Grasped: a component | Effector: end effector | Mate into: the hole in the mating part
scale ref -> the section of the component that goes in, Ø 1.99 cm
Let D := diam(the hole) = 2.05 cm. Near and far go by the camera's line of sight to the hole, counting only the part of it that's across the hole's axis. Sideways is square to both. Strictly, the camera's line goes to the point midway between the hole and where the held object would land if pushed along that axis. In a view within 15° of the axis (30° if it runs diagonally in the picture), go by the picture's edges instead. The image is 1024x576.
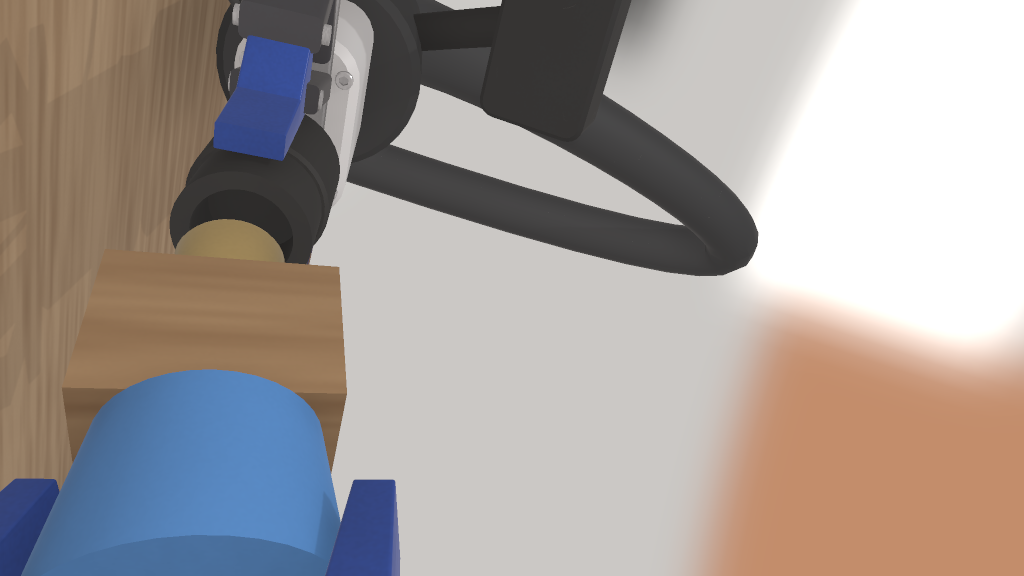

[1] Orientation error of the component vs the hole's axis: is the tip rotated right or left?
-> Left

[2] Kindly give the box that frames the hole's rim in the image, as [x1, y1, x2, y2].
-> [189, 189, 293, 279]

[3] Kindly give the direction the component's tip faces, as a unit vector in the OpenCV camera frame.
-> [-0.21, -0.65, 0.73]

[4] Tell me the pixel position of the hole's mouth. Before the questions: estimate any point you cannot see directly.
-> (241, 235)

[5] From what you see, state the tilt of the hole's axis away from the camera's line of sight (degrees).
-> 30°

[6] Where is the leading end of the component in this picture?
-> (230, 259)

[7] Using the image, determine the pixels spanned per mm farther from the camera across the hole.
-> 4.3

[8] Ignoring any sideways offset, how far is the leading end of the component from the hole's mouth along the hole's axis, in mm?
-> 10.1 mm

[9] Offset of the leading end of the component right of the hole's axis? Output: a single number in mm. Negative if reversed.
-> 0.1

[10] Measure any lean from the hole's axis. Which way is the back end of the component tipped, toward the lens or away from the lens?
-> Away from the lens

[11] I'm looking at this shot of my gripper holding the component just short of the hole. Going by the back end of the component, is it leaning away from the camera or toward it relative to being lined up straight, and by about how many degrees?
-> Away from the camera, 6°

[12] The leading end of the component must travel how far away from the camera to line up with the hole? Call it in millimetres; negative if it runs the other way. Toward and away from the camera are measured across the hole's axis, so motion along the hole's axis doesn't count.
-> 0.1

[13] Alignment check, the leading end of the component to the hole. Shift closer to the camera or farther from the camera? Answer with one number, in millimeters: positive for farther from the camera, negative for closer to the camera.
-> 0.1

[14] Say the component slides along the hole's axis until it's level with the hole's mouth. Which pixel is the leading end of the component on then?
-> (242, 235)
